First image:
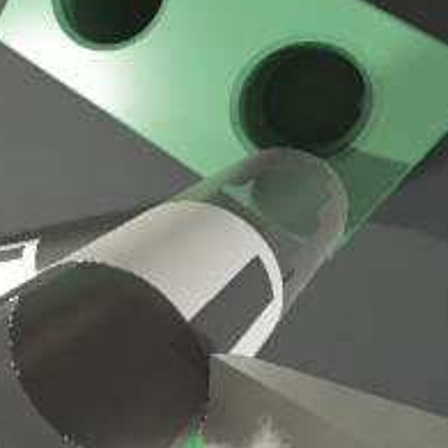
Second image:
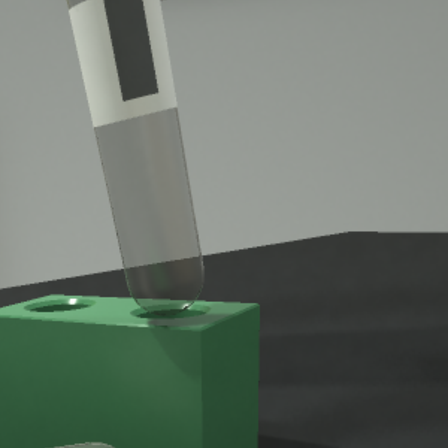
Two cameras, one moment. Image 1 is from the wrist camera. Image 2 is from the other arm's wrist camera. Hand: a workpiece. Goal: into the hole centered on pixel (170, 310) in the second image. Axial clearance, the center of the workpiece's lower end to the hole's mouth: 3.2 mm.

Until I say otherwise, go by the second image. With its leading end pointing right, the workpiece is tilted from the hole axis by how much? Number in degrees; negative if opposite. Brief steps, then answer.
Leading end at [172, 313]
50 mm back along its center line: [146, 176]
If it were straight, that would be at [167, 172]
The difference has a component of 21.5 px left
At about 2.84 px/mm, that's 21.5 / 2.84 = 7.6 mm
Its rear end leans asin(7.6 / 50) = 9° that way, so its leading end points right
Answer: +9
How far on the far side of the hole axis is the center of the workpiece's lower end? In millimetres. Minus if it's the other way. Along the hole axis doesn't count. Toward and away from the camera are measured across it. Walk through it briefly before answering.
Leading end at [172, 313], hole at [170, 310]
Gap along the axis ≈ 3.2 mm
Pushed straight in, it lands at [172, 321]
Its miss has a component of 10.6 px toward the camera
Scale that way ≈ 0.47 px/mm
Offset = 10.6 / 0.47 = 22.6 mm
Answer: -22.6
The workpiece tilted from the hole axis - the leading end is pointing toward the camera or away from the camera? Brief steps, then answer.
If it were straight, the workpiece would be seen about 80° from end-on
It's seen about 75° from end-on
Its rear end leans 80 - 75 = 5° toward the camera, so its leading end points away from the camera
Answer: away
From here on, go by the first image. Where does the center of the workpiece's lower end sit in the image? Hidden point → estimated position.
[291, 196]
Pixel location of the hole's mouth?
[302, 103]
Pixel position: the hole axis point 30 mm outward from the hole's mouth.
[294, 107]
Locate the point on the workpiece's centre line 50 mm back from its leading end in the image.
[227, 252]
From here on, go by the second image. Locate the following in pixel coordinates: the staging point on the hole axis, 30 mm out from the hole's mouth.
[168, 235]
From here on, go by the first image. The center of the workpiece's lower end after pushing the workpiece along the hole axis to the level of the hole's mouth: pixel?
[292, 195]
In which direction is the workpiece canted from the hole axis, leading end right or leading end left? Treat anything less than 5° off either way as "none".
right
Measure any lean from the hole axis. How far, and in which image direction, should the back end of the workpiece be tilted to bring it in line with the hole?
9° to the right
